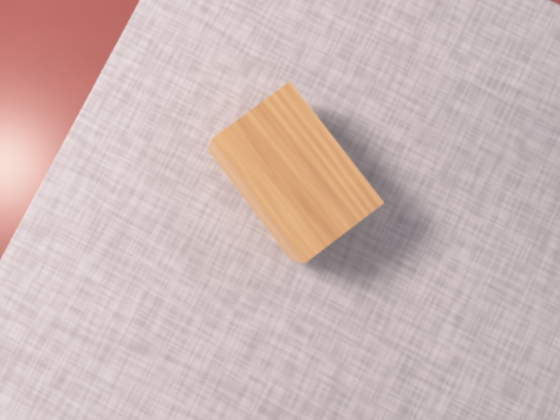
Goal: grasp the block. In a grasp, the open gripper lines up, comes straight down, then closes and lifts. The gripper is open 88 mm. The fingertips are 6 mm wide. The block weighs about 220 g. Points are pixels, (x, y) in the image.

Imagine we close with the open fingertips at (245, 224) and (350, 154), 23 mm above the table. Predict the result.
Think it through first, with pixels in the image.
Way in: clear.
The fingers overlap it by 34 mm from their tips.
Width at the pads: 64 mm
Once gripped, the pads press on it head-on.
Weight: about 220 g
Center of mass: (290, 175), 11 mm horizontally from the middle of where it's gripped
The pads can hold that.
Answer: It's held firmly, and lifts cleanly.
